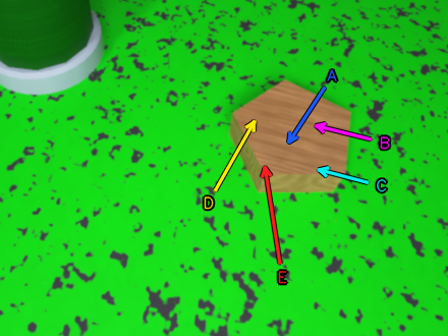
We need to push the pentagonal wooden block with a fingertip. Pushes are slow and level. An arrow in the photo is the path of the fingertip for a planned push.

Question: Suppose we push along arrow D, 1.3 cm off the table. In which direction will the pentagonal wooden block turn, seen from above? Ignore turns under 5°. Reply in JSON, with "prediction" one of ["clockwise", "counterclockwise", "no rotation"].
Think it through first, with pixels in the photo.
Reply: The push goes from [215, 190] to [254, 121].
In the photo, it goes mostly up.
The center of mass is at [290, 138].
The push's line passes left of the center of mass.
Pushing up, left of the center of mass, turns it clockwise.
Answer: {"prediction": "clockwise"}
